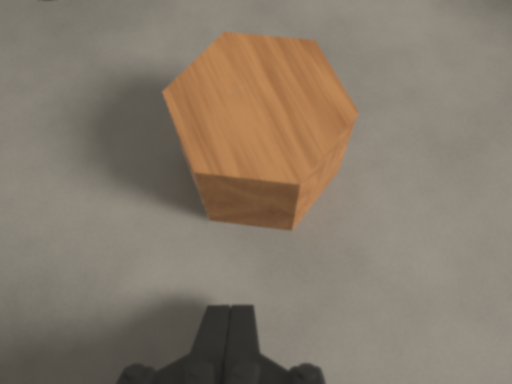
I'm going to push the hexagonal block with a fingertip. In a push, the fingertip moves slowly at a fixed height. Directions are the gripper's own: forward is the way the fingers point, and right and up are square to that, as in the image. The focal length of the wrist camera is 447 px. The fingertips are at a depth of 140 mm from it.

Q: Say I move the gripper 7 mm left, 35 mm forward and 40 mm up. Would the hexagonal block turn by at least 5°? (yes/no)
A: yes
